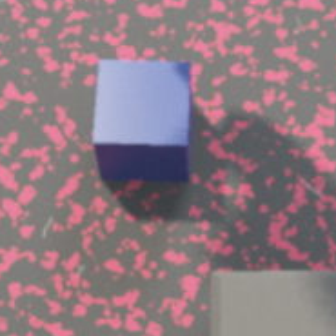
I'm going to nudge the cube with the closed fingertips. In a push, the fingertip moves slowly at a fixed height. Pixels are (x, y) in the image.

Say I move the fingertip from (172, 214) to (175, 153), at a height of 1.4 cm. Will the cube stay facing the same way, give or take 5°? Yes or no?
No
